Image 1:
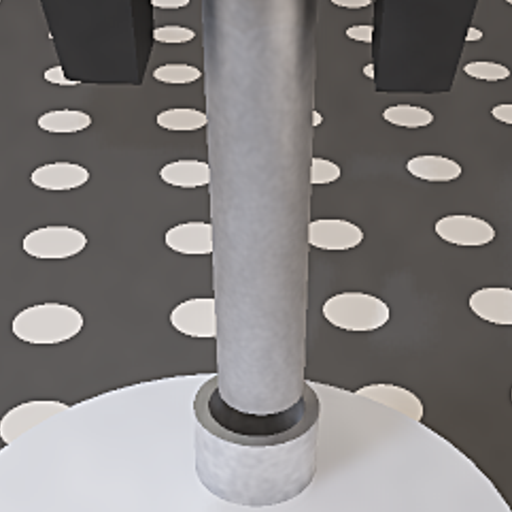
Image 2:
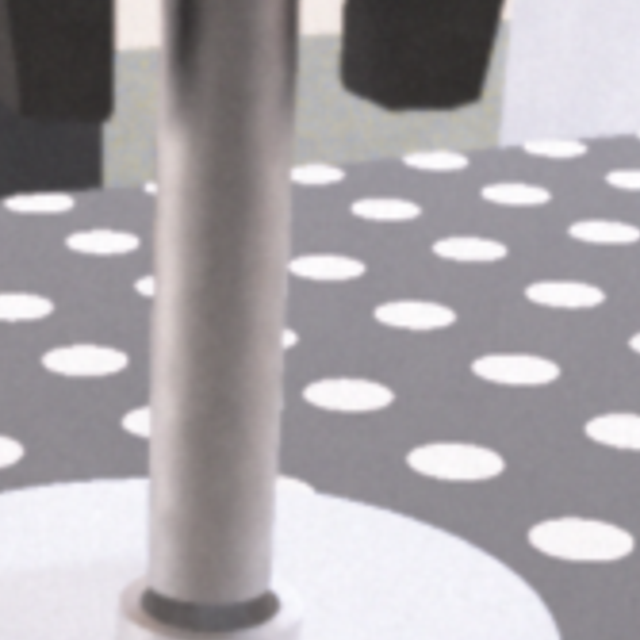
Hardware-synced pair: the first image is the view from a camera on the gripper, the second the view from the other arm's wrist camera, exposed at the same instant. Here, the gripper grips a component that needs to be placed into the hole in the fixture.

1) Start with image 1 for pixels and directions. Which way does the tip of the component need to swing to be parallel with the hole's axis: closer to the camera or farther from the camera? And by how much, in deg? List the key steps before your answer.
Tip at (260, 386)
30 mm back along its center line: (260, 146)
If it were straight, that would be at (266, 141)
The difference has a component of 4.8 px closer to the camera
At about 4.58 px/mm, that's 4.8 / 4.58 = 1.0 mm
Its rear end leans asin(1.0 / 30) = 2° that way, so its tip points farther from the camera
So: Closer, 2 degrees

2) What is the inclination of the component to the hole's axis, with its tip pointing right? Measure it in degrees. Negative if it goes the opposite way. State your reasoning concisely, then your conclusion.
Tip at (260, 386)
30 mm back along its center line: (260, 146)
If it were straight, that would be at (266, 141)
The difference has a component of 6.5 px left
At about 10.29 px/mm, that's 6.5 / 10.29 = 0.6 mm
Its rear end leans asin(0.6 / 30) = 1° that way, so its tip points right
So: 1
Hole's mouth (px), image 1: (256, 404)
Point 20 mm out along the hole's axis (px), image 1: (259, 256)
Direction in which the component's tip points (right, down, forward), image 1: [-0.02, 0.69, 0.72]
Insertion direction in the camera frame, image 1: [-0.04, 0.72, 0.70]
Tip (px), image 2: (209, 579)
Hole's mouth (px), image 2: (210, 602)
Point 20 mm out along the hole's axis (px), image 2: (217, 364)
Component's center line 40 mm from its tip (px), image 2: (227, 61)
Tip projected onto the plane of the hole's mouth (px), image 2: (208, 605)
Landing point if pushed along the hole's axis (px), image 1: (260, 401)
